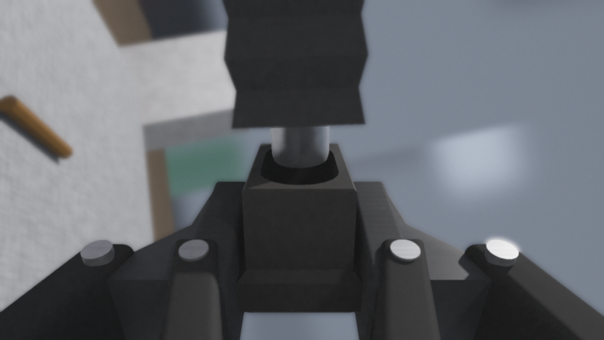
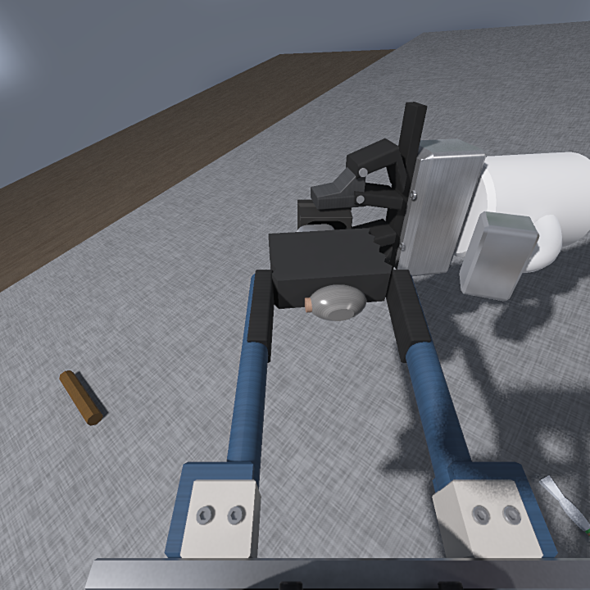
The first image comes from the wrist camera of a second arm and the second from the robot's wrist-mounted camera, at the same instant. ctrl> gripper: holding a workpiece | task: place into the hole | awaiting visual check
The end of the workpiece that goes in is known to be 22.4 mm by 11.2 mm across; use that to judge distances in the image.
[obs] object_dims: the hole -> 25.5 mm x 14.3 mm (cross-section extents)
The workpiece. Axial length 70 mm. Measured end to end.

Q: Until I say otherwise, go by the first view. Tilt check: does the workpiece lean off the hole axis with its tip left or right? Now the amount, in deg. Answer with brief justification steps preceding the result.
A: Tip at [300, 146]
20 mm back along its center line: [297, 48]
If it were straight, that would be at [300, 47]
The difference has a component of 3.5 px left
At about 5.22 px/mm, that's 3.5 / 5.22 = 0.7 mm
Its back end leans asin(0.7 / 20) = 2° that way, so its tip points right
Final answer: 2° right
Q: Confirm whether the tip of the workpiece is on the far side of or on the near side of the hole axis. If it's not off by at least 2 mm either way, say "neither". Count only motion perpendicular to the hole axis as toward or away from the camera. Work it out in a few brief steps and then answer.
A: The first view: tip at [300, 146], hole at [299, 161]
The second view: tip at [315, 232], hole at [325, 232]
Let g be the gap along the axis, d the offset away from the first view's camera, and s the offset to the right in the first view
s ≈ 0.2 mm
In the first view it looks 3.2 mm out along the axis: 0.95 g + 0.3 d = 3.2
In the second view it looks -6.0 mm across the axis (right is positive): -0.98 d + 0.18 s = -6.0
Solving: g = 1.4 mm, d = 6.2 mm
Final answer: far side
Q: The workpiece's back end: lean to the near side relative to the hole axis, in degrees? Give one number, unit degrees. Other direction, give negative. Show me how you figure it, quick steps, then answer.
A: If it were straight, the workpiece would be seen about 75° from end-on
It's seen about 68° from end-on
Its back end leans 75 - 68 = 7° to the near side, so its tip points to the far side
Final answer: 7
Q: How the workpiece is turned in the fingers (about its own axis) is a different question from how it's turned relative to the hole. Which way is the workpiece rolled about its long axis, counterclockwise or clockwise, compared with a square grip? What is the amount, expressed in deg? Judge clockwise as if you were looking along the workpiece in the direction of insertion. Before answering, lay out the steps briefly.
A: Across its tip, its midline runs from [275, 147] to [325, 145]
Square in the fingers, that would run from [275, 147] to [325, 145]
So it's rolled about 0°
Final answer: 0°
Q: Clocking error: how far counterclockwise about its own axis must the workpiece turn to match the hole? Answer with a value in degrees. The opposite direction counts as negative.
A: 0
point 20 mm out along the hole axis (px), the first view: [299, 55]
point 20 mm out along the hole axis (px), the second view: [328, 249]
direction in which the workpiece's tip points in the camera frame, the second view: [-0.11, -0.63, 0.77]
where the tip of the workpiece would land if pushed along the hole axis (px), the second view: [315, 231]
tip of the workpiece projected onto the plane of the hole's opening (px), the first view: [300, 153]
